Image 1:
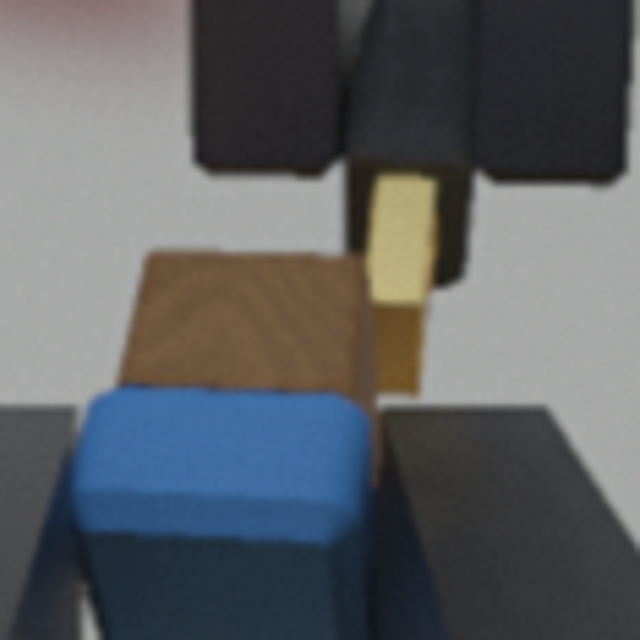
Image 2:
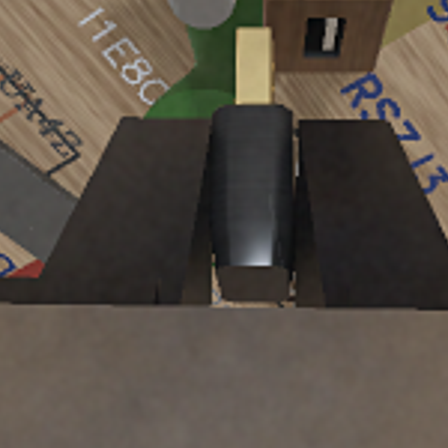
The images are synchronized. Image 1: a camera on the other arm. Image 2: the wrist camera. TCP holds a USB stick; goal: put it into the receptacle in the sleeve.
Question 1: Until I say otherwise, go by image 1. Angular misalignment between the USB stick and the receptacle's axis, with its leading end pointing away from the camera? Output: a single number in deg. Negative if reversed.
6
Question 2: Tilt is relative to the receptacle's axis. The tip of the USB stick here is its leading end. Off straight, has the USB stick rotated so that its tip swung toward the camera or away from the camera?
Away from the camera
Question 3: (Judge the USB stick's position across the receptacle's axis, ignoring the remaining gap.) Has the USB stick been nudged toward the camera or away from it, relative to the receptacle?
Toward it
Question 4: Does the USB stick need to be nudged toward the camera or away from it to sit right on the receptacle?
Away from it
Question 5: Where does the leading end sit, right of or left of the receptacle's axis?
right
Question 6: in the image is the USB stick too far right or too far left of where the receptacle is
too far right
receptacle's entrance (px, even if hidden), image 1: (269, 360)
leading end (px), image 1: (391, 352)
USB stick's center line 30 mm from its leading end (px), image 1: (424, 57)
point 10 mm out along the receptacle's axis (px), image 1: (285, 264)
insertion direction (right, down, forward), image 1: [-0.14, 0.78, -0.61]
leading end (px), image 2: (256, 50)
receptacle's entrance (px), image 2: (323, 39)
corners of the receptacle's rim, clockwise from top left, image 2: (307, 17), (346, 17), (339, 58), (302, 58)
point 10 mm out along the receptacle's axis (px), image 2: (325, 109)
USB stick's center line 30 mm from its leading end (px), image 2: (253, 264)
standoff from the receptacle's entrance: 1.6 mm
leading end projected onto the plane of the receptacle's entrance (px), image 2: (256, 40)
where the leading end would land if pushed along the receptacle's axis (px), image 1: (389, 368)
